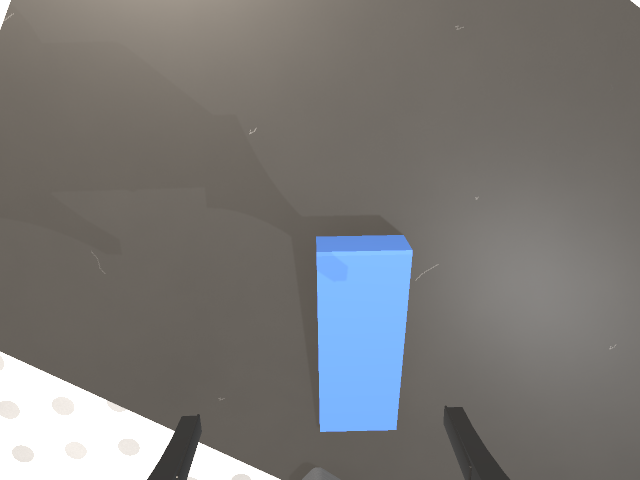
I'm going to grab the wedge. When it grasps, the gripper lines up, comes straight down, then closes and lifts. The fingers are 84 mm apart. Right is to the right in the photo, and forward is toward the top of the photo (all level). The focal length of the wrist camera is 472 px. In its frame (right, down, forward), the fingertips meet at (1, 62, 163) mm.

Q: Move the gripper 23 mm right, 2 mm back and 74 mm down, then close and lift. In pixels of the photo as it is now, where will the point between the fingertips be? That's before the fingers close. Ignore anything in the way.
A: (366, 320)

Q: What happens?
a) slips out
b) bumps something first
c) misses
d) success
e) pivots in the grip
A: d

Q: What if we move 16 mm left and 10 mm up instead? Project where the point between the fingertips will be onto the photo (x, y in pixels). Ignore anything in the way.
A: (273, 440)

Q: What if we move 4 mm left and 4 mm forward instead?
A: (310, 409)

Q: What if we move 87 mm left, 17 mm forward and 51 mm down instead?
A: (120, 308)

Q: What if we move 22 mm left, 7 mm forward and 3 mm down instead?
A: (257, 395)
